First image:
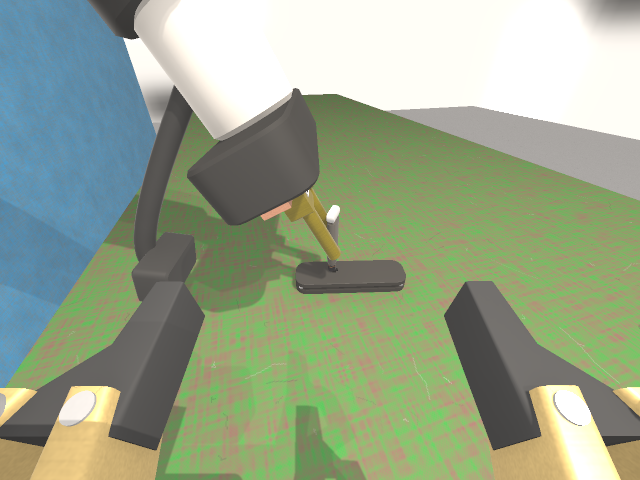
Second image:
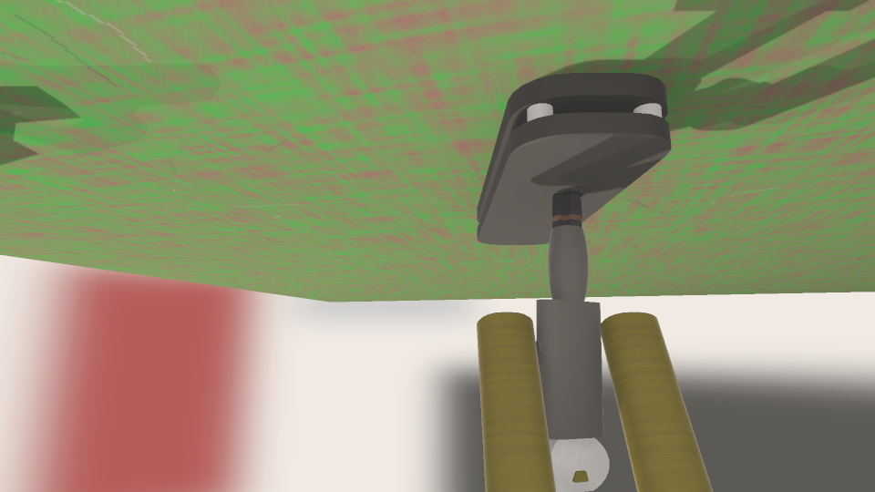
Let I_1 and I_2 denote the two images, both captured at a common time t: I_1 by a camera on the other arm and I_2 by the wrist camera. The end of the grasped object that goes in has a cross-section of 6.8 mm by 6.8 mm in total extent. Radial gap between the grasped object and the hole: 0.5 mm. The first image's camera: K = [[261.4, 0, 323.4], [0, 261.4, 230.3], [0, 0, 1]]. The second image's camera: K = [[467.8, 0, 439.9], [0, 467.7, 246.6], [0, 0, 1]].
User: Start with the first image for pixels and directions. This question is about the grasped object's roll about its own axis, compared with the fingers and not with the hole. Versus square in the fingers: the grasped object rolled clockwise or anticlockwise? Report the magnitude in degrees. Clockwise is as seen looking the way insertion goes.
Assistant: 22 deg clockwise

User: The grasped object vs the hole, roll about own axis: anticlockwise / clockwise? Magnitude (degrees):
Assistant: 22 deg clockwise

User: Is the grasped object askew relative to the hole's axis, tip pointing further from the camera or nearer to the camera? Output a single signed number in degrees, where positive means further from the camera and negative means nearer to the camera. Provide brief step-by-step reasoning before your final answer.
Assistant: If it were straight, the grasped object would be seen about 48° from end-on
It's seen about 46° from end-on
Its tail end leans 48 - 46 = 2° nearer to the camera, so its tip points further from the camera
Answer: 2

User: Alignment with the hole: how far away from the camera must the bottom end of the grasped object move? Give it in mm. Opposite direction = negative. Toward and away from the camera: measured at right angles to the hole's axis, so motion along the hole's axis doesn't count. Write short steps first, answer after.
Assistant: The first image: tip at (331, 269), hole at (333, 269)
The second image: tip at (566, 198), hole at (568, 195)
Let g be the gap along the axis, d the offset away from the first image's camera, and s the offset to the right in the first image
s ≈ -2.0 mm
In the first image it looks 0.2 mm out along the axis: 0.74 g + 0.67 d = 0.2
In the second image it looks -0.4 mm across the axis (right is positive): 0.93 d - 0.36 s = -0.4
Solving: g = 1.4 mm, d = -1.2 mm
Answer: 1.2

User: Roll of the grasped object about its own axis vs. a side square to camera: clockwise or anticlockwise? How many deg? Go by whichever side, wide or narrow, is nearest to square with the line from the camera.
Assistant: Unclear from this view: probably between 55 deg clockwise and 6 deg clockwise. A closer look or another angle would help.

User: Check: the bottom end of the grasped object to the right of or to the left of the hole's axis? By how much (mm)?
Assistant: 2.0 mm left

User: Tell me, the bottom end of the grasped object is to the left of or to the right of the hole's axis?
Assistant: Left
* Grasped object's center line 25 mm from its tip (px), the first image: (332, 249)
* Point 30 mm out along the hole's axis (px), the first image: (334, 244)
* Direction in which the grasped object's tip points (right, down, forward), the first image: [0.00, 0.81, 0.58]
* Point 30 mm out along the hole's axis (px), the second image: (574, 311)
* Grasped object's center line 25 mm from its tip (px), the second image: (568, 296)
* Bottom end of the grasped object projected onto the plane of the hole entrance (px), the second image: (566, 192)
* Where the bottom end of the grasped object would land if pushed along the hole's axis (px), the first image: (331, 270)
